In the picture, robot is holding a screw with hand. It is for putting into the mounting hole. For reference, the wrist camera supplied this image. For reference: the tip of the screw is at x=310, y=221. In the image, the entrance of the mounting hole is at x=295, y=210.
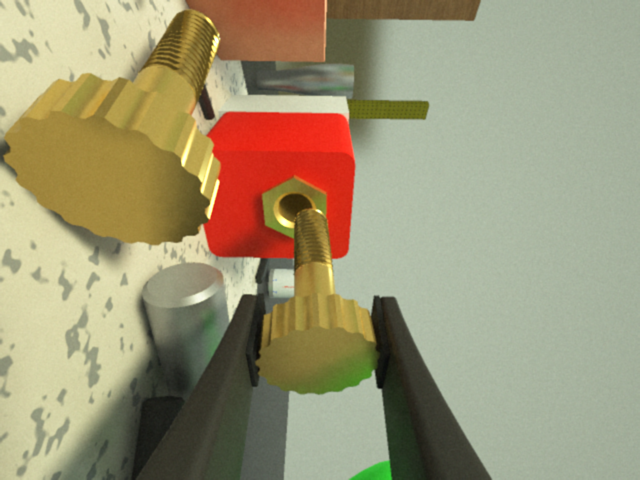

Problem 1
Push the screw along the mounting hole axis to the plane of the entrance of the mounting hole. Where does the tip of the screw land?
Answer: x=311, y=209
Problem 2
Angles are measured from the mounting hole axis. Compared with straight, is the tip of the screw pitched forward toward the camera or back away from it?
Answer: The tip is pitched forward toward the camera.
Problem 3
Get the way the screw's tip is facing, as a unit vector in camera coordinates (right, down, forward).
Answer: [-0.05, -0.63, 0.77]
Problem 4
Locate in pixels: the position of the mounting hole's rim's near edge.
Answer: x=296, y=195
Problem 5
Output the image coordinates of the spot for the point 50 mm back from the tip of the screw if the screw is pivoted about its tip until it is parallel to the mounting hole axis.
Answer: x=306, y=299
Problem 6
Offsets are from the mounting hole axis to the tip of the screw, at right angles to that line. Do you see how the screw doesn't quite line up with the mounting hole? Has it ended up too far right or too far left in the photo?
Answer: It's ended up too far right.
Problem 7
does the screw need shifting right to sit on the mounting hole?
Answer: no
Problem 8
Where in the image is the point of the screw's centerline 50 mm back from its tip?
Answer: x=315, y=303
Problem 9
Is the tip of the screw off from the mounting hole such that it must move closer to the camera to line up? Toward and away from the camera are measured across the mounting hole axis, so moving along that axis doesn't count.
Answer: no
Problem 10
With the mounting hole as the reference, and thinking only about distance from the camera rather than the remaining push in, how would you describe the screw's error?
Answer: Closer to the camera than the target
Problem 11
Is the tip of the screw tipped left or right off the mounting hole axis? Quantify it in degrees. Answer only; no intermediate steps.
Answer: left, 4 deg
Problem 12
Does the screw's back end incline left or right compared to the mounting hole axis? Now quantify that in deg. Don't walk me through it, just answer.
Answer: right, 4 deg
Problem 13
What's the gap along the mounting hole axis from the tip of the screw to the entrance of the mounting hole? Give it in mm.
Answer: 10.9 mm
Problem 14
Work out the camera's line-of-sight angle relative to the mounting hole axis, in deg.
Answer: 32 deg
